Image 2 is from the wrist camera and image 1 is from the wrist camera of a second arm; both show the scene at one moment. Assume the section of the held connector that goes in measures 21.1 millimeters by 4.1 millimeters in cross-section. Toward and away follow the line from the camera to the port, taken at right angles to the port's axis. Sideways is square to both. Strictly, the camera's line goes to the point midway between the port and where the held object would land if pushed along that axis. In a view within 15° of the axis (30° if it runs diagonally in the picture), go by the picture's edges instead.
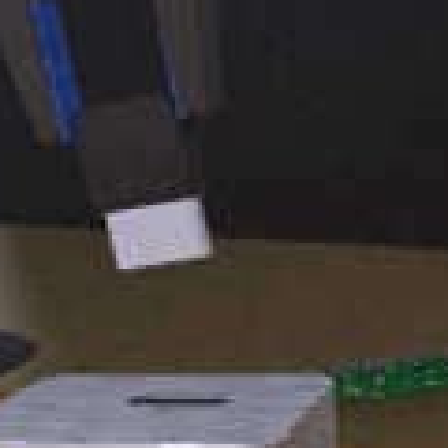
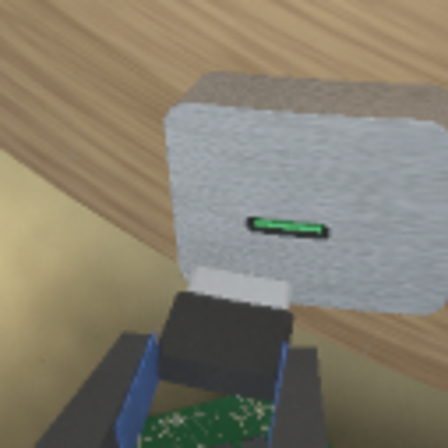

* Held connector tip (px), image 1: [164, 261]
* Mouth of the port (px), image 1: [176, 401]
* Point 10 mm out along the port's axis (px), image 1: [172, 355]
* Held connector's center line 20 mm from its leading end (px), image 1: [142, 164]
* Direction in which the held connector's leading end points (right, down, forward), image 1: [0.19, 0.95, 0.25]
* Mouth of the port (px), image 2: [287, 228]
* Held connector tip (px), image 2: [242, 281]
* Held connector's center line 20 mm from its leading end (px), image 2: [227, 338]
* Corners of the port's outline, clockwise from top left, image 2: [244, 215], [330, 224], [330, 240], [245, 231]
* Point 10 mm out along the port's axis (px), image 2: [276, 249]
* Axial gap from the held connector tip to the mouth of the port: 31 mm
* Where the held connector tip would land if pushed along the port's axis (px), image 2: [279, 211]
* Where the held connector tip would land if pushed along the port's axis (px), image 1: [177, 407]

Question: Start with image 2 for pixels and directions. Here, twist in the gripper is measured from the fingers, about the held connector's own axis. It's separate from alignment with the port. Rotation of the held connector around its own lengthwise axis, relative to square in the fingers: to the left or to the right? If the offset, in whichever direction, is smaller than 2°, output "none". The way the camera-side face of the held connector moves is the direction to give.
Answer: Right

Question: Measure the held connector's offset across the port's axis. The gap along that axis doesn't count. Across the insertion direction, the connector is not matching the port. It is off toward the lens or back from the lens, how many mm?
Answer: Toward the lens, 4 mm.

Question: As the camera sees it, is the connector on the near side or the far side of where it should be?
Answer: the near side

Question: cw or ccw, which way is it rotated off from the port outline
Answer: cw

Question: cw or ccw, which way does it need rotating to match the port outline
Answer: ccw

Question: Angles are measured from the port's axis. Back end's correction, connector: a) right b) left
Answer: b
